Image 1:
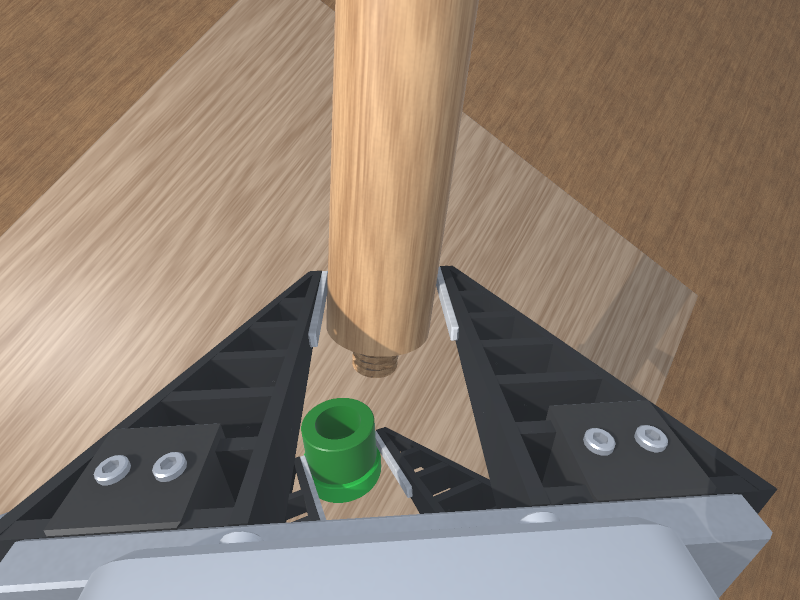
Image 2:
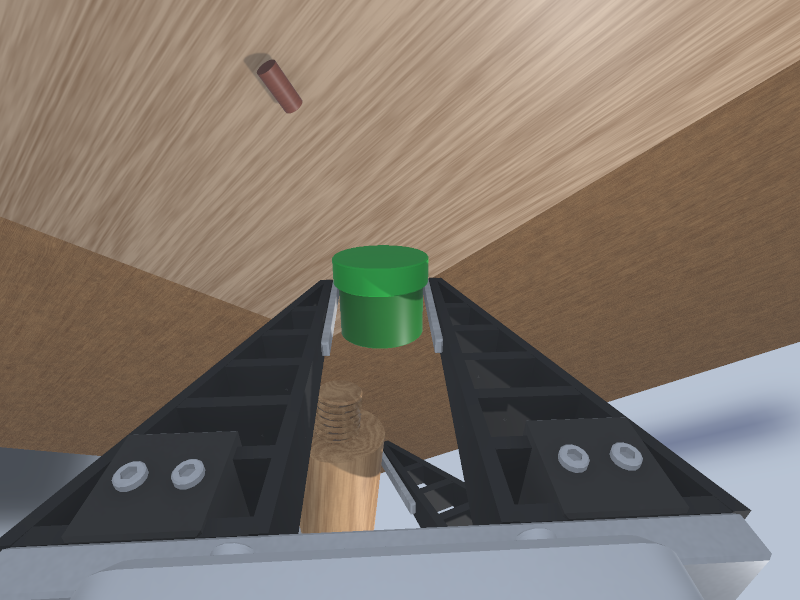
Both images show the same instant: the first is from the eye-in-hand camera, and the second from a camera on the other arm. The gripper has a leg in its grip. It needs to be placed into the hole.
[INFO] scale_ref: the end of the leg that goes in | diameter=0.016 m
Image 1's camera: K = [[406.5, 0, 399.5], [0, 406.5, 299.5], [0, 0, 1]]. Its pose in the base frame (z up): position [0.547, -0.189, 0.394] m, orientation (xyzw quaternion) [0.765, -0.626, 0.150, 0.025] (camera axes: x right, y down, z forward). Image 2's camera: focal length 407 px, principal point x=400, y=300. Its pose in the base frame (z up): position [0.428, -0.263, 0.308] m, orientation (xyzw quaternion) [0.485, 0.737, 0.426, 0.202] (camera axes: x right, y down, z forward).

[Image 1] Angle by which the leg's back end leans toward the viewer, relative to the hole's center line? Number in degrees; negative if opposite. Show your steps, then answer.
If it were straight, the leg would be seen about 53° from end-on
It's seen about 52° from end-on
Its back end leans 53 - 52 = 1° toward the viewer, so its tip points away from the viewer
Answer: 1
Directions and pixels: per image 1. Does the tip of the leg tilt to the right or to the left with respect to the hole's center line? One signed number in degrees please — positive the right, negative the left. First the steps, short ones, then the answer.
Tip at x=374, y=364
50 mm back along its center line: x=387, y=225
If it were straight, that would be at x=366, y=224
The difference has a component of 20.1 px to the right
At about 3.47 px/mm, that's 20.1 / 3.47 = 5.8 mm
Its back end leans asin(5.8 / 50) = 7° that way, so its tip points to the left
Answer: -7
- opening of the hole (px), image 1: x=338, y=421
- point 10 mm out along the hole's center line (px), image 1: x=335, y=400
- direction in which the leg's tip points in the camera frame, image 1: [-0.10, 0.87, 0.47]
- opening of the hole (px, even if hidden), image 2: x=382, y=330
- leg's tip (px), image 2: x=339, y=390
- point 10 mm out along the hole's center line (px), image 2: x=382, y=357
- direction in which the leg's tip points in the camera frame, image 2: [0.10, -0.95, -0.29]
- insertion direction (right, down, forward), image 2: [0.00, -0.94, -0.35]
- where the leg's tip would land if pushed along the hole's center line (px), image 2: x=336, y=333
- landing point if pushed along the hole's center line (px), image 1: x=377, y=411
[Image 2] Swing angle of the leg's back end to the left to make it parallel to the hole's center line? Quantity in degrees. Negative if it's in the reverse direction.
-6
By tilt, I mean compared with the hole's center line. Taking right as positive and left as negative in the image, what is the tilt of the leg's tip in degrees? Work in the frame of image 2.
6°
